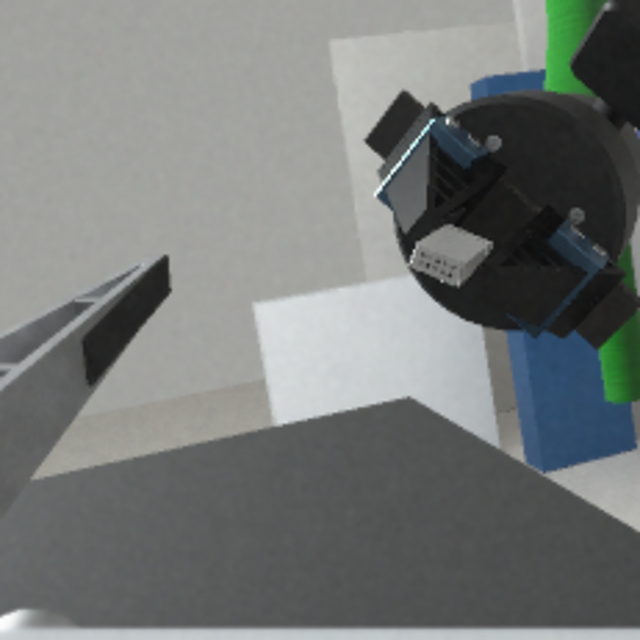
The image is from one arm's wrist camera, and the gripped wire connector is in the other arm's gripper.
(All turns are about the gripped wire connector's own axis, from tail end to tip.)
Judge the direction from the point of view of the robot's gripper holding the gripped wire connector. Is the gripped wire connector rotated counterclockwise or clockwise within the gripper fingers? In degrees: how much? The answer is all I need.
clockwise, 19°
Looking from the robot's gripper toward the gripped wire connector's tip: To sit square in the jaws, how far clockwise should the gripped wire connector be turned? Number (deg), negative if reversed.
-19
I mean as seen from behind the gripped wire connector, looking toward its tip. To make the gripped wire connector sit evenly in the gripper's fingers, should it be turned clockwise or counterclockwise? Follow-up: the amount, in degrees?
counterclockwise, 19°
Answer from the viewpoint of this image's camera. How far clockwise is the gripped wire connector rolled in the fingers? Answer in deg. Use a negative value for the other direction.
-19
